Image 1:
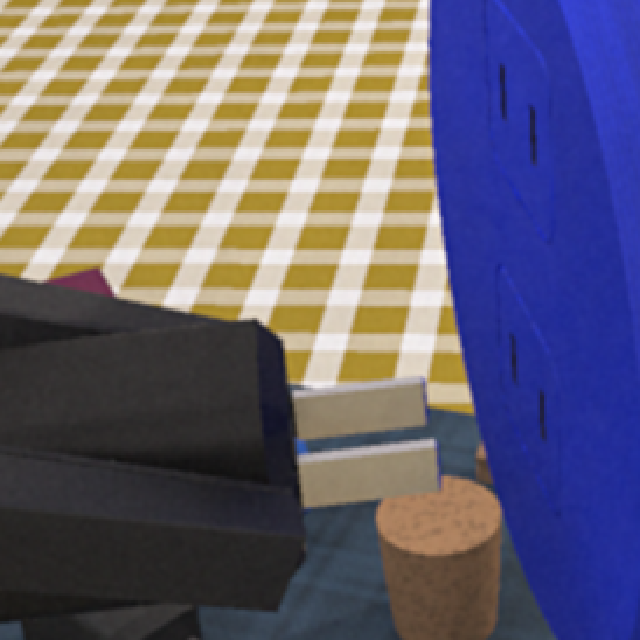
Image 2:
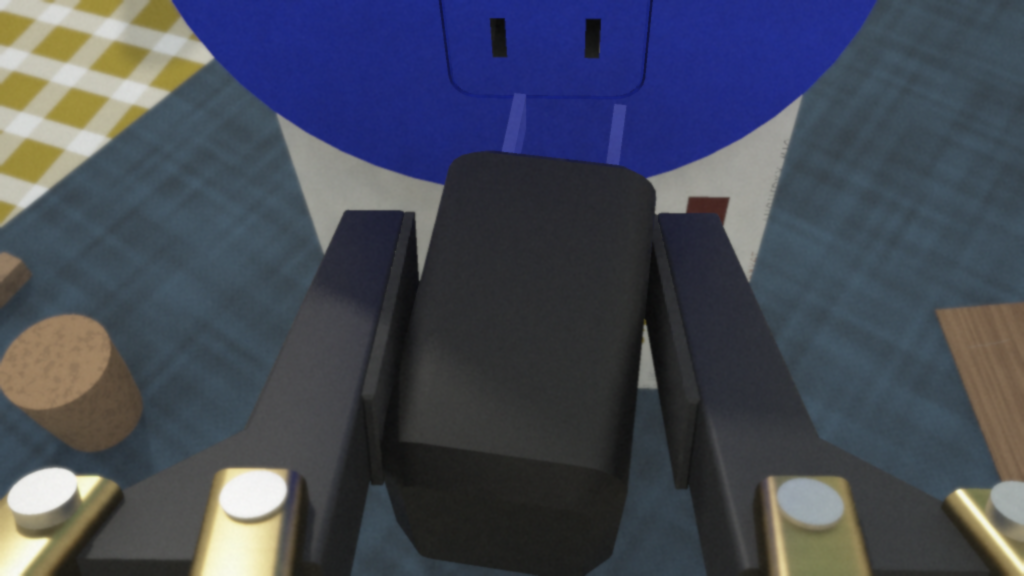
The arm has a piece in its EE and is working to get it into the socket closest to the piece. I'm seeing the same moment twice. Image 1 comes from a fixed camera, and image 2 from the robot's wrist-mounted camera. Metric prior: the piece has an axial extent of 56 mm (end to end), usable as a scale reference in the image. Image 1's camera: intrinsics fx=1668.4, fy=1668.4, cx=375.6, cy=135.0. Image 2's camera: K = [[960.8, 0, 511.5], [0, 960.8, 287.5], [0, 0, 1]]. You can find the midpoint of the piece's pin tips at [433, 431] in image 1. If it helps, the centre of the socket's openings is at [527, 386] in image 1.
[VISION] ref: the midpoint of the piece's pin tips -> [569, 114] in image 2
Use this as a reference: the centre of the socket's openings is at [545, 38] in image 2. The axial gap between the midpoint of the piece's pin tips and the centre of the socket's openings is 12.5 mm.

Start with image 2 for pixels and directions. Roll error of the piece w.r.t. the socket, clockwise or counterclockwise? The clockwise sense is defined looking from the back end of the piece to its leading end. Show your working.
Across its leading end, its midline runs from [515, 108] to [624, 120]
Matched to the socket, that would run from [515, 109] to [624, 119]
So it's rolled about 2° clockwise
So: Clockwise
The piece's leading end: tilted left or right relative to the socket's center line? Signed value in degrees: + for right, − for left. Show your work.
Leading end at [569, 114]
50 mm back along its center line: [507, 475]
If it were straight, that would be at [557, 477]
The difference has a component of 50.3 px left
At about 9.99 px/mm, that's 50.3 / 9.99 = 5.0 mm
Its back end leans asin(5.0 / 50) = 6° that way, so its leading end points right
So: 6
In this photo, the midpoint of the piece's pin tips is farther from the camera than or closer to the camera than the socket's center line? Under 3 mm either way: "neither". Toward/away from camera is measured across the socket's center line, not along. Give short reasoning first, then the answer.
Image 2: leading end at [569, 114], socket at [545, 38]
Image 1: leading end at [433, 431], socket at [527, 386]
Let g be the gap along the axis, d the offset away from image 2's camera, and s the offset to the right in image 2
s ≈ 3.6 mm
In image 2 it looks 9.3 mm out along the axis: 0.66 g + 0.75 d - 0.02 s = 9.3
In image 1 it looks 11.8 mm out along the axis: 0.98 g + 0.12 d - 0.17 s = 11.8
Solving: g = 12.5 mm, d = 1.5 mm
So: neither
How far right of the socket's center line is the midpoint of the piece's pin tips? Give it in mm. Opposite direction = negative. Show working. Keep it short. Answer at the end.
Leading end at [569, 114], socket at [545, 38]
Gap along the axis ≈ 12.5 mm
Pushed straight in, it lands at [571, 48]
Its miss has a component of 26.4 px right
Scale that way ≈ 7.38 px/mm
Offset = 26.4 / 7.38 = 3.6 mm
So: 3.6
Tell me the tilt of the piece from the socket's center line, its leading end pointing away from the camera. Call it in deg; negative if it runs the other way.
-1
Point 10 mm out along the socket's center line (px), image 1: [446, 399]
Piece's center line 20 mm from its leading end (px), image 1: [264, 451]
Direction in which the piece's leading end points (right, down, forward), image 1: [0.99, -0.11, 0.04]
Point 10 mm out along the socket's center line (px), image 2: [542, 90]
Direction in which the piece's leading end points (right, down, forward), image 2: [0.16, -0.82, 0.54]
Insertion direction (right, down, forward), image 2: [0.06, -0.82, 0.56]
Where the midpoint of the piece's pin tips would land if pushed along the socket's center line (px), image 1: [535, 414]
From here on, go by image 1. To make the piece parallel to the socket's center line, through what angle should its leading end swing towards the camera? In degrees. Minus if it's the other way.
-5
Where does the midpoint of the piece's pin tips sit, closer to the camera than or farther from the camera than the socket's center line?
Closer
